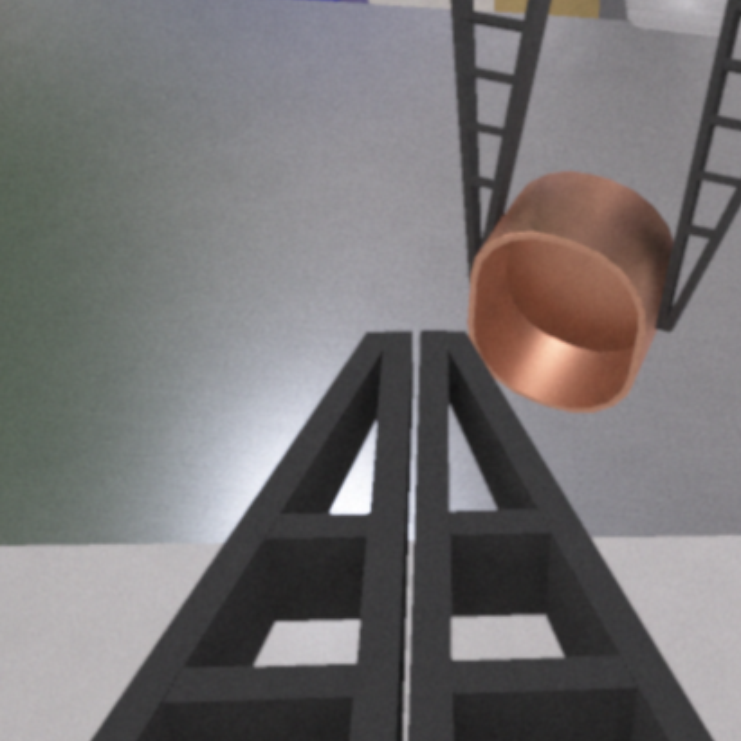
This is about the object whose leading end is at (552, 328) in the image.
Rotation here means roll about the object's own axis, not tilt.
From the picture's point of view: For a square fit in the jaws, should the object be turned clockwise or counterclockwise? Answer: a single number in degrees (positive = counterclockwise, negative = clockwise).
5
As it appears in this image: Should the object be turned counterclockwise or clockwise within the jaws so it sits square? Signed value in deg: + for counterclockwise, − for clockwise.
5
